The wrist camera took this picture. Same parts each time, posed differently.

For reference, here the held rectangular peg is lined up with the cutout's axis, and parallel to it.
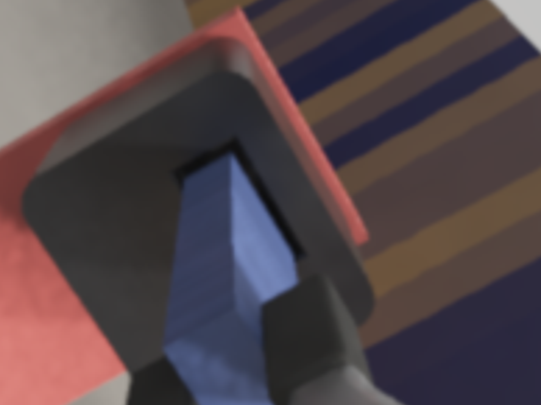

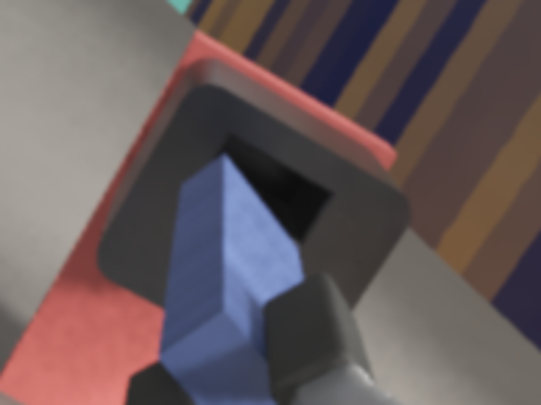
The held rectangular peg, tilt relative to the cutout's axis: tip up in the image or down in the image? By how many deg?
2 deg up

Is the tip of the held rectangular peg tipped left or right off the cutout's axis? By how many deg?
1 deg right

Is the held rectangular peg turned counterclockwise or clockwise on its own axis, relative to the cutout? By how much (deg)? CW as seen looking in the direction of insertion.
23 deg clockwise
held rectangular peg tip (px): (239, 216)

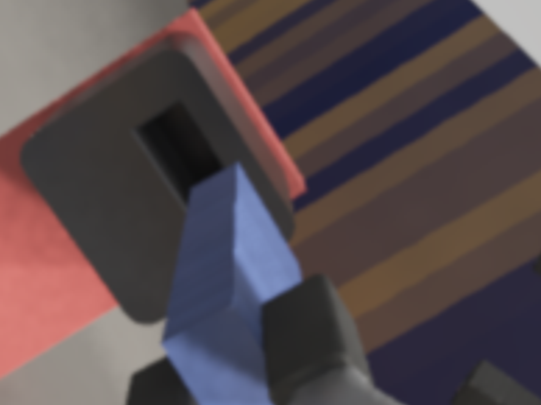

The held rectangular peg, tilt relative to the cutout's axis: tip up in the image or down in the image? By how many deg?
0 deg

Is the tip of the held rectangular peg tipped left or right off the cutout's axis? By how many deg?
0 deg

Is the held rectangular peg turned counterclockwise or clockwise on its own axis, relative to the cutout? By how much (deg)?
2 deg clockwise
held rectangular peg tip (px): (245, 226)

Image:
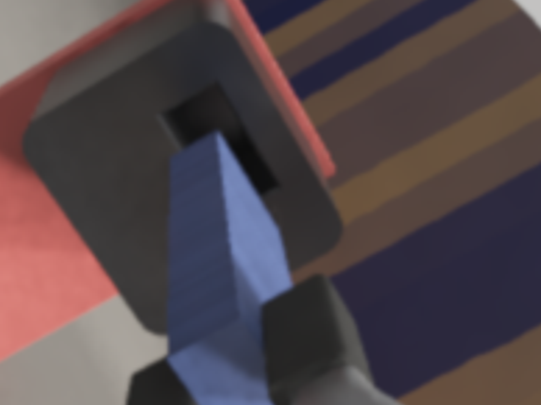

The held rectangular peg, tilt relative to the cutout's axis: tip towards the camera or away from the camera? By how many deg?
0 deg

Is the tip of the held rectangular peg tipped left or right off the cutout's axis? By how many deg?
0 deg

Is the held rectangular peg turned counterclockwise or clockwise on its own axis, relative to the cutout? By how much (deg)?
0 deg
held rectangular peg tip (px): (225, 194)
